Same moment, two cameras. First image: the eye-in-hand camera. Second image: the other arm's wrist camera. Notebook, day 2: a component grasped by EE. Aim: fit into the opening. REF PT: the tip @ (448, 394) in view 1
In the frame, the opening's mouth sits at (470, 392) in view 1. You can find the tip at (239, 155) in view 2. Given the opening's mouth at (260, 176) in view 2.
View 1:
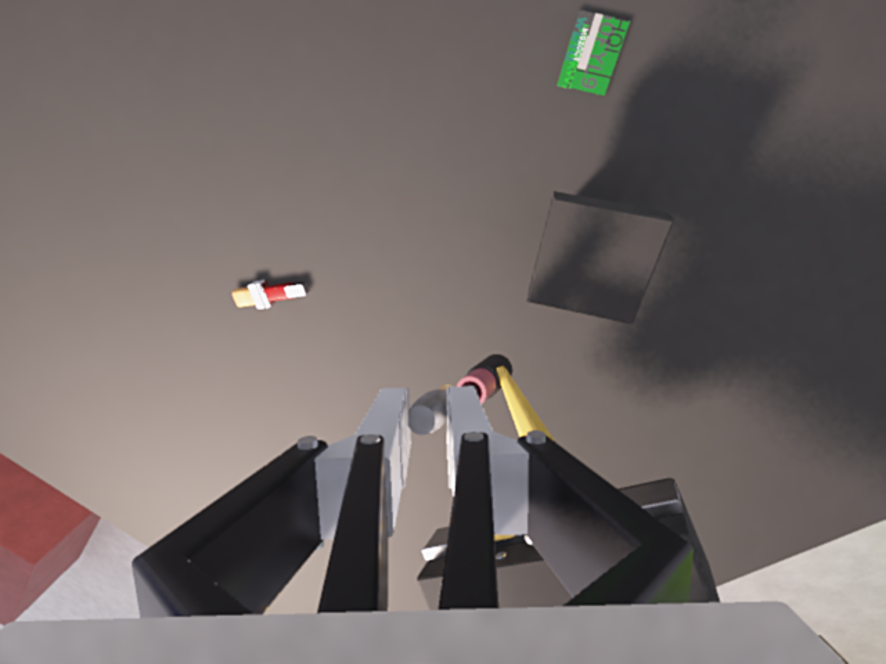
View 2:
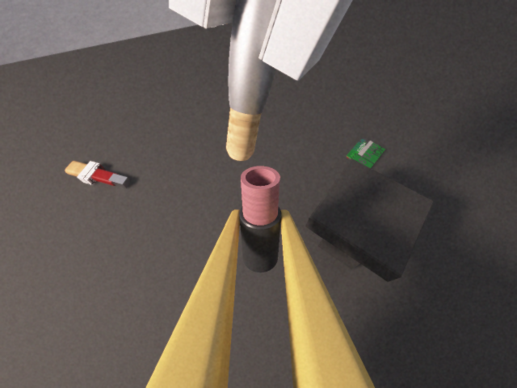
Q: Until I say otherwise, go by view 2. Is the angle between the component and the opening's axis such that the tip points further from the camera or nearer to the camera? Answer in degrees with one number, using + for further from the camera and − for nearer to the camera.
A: -1
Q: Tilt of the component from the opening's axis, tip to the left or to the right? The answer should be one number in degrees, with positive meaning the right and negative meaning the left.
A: -11
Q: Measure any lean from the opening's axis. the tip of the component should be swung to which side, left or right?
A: right
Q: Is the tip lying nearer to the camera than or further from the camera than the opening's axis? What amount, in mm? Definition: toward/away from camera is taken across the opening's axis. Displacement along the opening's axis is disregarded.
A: 3.6 mm further
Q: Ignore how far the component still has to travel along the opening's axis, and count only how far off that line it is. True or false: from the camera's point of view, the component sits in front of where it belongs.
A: False
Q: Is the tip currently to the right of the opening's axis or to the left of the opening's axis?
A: left
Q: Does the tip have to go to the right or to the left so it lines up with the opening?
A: right
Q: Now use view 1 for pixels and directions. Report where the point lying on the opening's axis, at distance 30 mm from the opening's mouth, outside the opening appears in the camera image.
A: (446, 413)
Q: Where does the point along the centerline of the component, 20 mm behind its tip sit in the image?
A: (438, 403)
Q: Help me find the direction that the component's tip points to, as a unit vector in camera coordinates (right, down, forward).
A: [0.21, -0.05, 0.98]
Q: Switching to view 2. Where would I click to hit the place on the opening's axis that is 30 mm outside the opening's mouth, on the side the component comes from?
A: (260, 85)
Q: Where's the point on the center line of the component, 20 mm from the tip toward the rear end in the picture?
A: (248, 94)
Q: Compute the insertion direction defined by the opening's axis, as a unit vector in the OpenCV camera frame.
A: [0.00, 0.77, 0.63]
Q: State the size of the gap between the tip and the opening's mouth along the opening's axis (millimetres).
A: 6.8
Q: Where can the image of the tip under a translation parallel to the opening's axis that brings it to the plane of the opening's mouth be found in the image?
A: (240, 171)
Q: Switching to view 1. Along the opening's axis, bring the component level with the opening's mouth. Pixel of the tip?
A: (454, 390)
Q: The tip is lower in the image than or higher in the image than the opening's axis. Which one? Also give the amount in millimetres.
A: 0.0 mm
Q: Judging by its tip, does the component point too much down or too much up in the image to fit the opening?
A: down
